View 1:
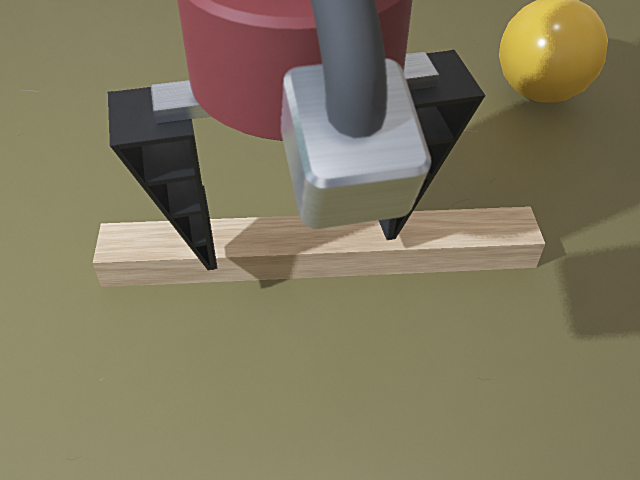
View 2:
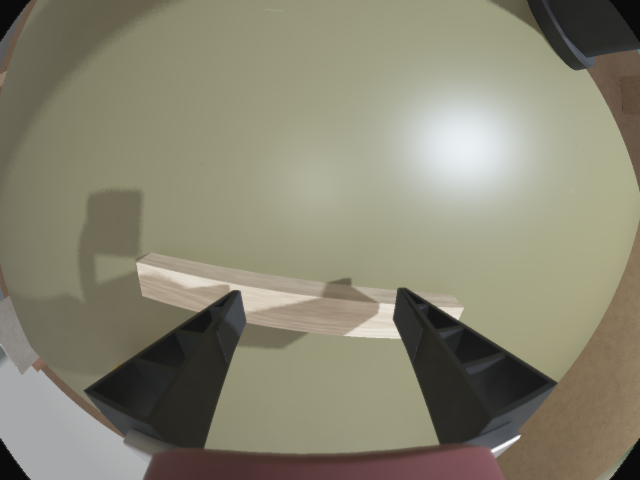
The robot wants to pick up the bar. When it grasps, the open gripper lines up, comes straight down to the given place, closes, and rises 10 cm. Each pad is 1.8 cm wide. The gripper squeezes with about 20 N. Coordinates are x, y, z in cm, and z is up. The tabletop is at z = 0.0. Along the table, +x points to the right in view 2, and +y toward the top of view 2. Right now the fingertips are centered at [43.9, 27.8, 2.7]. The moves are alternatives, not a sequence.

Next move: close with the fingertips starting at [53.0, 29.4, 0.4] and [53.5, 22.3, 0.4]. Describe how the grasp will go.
It slips out as the fingers close.

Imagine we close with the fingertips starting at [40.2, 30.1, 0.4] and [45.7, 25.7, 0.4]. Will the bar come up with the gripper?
No.

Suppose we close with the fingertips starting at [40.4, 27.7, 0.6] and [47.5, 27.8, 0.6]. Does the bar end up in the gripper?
No.

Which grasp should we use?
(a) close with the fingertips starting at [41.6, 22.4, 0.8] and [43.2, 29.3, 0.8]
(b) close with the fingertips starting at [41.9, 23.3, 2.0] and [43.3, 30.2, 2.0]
(a)

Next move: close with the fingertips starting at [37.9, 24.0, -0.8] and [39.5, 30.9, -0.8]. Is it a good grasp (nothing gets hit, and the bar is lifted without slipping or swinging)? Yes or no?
No
